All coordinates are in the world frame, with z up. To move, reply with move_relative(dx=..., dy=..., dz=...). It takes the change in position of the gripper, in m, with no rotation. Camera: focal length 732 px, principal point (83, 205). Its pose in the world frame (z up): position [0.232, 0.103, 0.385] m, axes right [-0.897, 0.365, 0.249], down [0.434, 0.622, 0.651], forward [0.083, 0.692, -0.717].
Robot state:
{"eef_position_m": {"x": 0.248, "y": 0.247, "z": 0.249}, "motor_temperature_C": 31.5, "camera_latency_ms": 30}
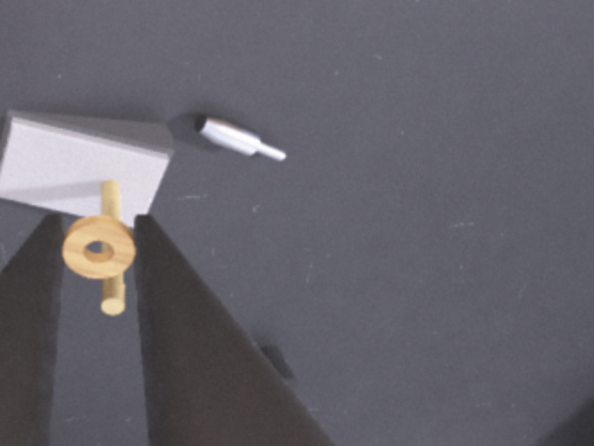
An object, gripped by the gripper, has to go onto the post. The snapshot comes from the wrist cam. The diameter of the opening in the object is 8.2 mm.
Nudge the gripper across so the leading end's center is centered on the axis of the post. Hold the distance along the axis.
move_relative(dx=0.006, dy=0.025, dz=0.003)

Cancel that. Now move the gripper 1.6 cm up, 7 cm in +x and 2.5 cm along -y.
move_relative(dx=0.070, dy=-0.025, dz=0.016)
